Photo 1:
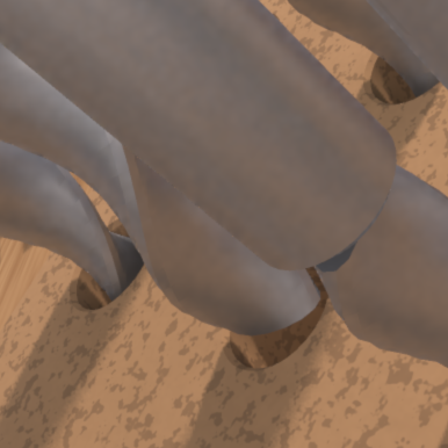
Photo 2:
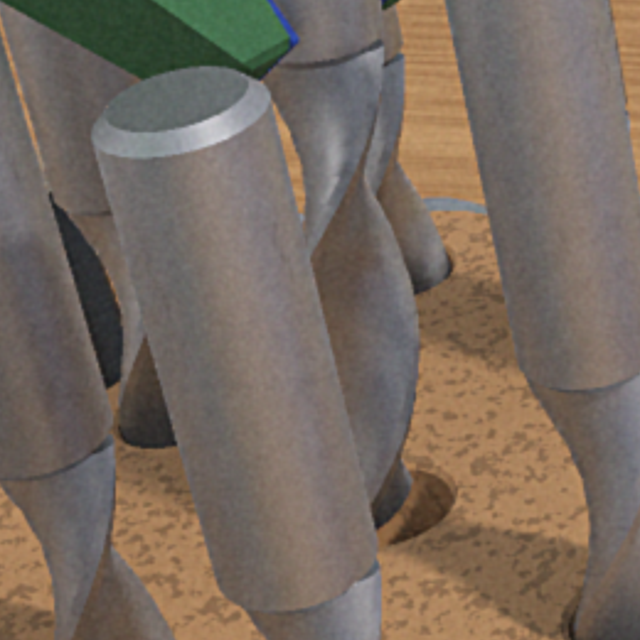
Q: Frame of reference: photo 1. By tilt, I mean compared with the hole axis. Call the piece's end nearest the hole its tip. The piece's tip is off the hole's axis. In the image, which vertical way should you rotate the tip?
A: Up
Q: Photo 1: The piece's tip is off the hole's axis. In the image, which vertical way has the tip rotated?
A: Down
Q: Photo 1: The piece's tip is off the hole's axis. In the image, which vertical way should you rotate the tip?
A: Up
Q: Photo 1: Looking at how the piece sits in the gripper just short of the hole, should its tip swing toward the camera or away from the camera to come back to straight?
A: Its tip should swing 4° away from the camera.
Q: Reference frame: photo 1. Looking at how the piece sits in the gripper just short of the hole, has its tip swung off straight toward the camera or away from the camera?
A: Its tip has swung 4° toward the camera.
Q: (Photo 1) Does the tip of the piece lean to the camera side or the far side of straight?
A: It leans to the camera side, by 4°.
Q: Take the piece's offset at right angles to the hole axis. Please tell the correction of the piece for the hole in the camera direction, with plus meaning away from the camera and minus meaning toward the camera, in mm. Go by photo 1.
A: +0.8 mm
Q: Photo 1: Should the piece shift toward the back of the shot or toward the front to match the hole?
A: Toward the back
